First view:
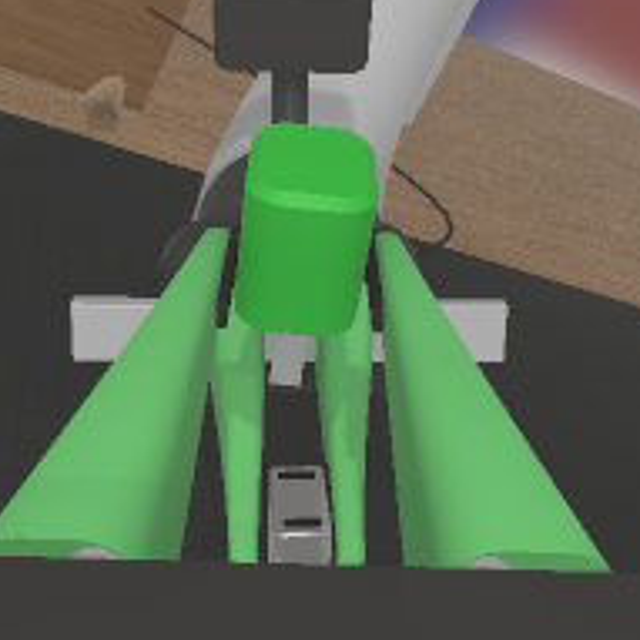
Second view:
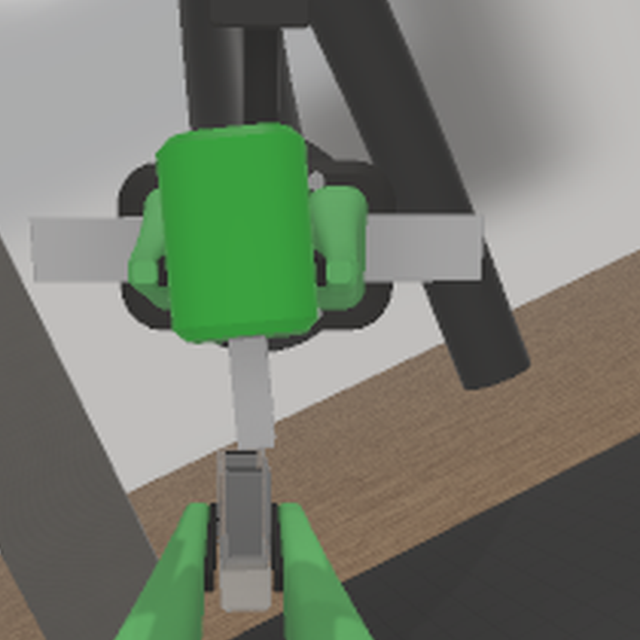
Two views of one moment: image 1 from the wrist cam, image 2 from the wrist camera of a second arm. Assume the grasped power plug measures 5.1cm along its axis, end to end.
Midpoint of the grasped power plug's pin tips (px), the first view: [285, 362]
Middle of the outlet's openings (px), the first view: [299, 498]
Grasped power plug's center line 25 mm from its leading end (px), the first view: [298, 268]
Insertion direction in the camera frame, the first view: [-0.03, 0.94, 0.34]
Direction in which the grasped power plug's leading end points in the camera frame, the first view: [-0.12, 0.87, 0.49]
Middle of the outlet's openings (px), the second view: [242, 460]
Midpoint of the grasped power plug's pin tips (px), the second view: [257, 445]
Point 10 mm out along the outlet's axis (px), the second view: [242, 414]
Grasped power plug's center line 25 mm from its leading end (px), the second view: [245, 302]
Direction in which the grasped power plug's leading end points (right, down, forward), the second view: [0.09, 0.99, 0.11]
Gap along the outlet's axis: 11.1 mm
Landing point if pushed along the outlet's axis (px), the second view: [257, 504]
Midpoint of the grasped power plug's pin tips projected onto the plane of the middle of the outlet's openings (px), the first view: [284, 405]
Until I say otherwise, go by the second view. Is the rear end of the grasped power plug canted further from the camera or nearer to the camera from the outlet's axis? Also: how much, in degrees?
10° further
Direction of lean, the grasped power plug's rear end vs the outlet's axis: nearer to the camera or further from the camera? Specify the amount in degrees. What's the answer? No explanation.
10° further
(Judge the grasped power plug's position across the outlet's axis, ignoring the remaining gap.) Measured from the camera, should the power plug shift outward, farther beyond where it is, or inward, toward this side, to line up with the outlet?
Outward
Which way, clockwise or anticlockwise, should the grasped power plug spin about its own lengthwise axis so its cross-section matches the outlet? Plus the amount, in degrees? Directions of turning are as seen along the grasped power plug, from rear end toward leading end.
5° anticlockwise
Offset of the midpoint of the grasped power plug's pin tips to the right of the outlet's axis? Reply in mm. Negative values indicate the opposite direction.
2.8
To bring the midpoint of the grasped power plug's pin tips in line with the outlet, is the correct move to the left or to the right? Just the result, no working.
Left
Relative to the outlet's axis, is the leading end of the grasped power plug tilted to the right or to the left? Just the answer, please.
Right
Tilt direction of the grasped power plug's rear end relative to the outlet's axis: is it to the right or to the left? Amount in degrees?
5° left
